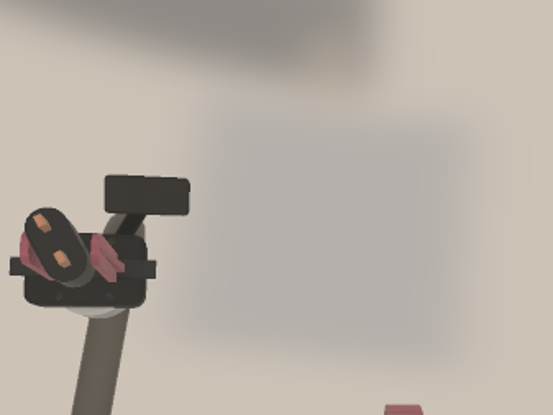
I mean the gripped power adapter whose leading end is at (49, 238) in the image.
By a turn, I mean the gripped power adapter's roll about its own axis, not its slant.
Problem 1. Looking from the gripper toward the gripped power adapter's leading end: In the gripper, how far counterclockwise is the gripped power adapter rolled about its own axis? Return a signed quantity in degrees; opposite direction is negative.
-29.8

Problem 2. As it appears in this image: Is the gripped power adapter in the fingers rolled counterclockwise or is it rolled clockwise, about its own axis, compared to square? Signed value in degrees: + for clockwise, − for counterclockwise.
-29.8
